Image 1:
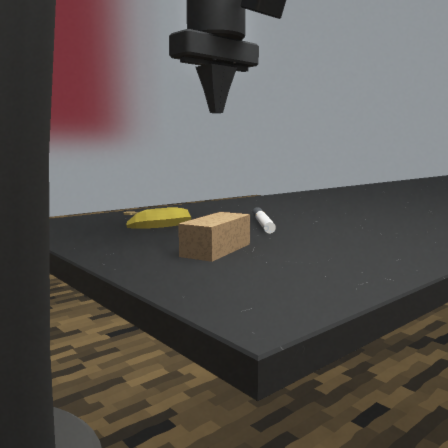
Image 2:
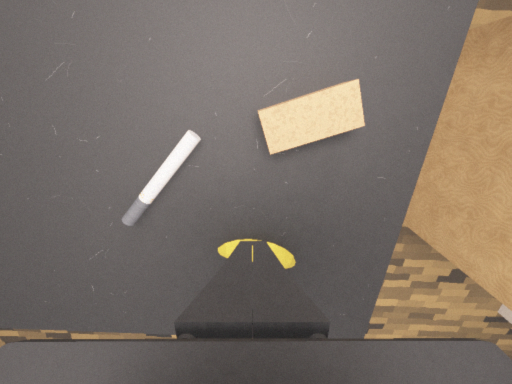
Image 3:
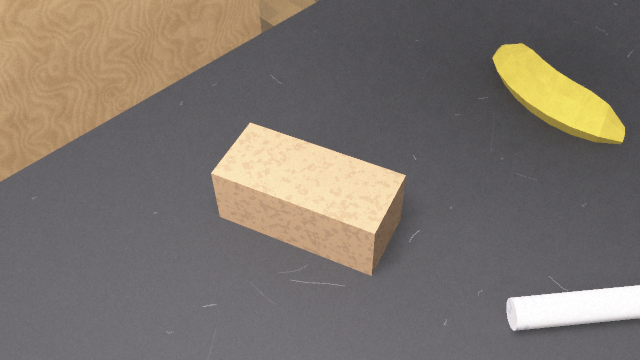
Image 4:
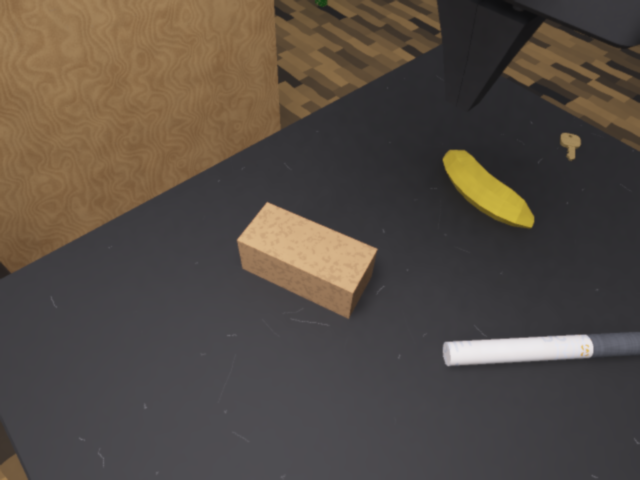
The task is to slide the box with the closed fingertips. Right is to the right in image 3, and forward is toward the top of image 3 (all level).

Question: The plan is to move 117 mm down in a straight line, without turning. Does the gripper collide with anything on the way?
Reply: No.
